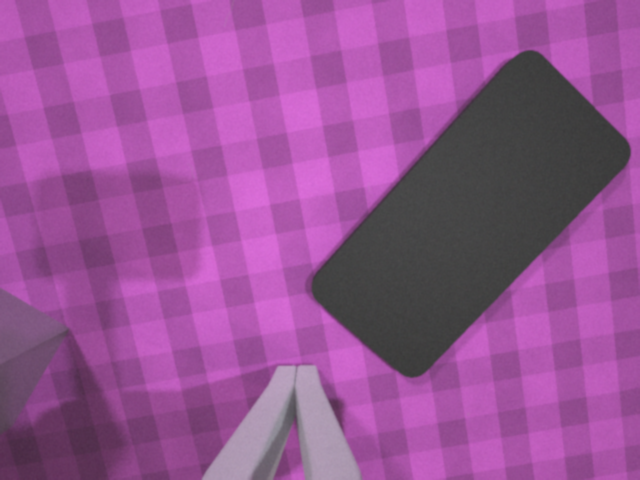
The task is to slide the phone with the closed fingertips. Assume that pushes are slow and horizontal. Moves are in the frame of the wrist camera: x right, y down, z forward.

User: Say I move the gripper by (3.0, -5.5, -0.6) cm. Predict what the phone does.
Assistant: It slides, and turns clockwise by about 10° (seen from above).
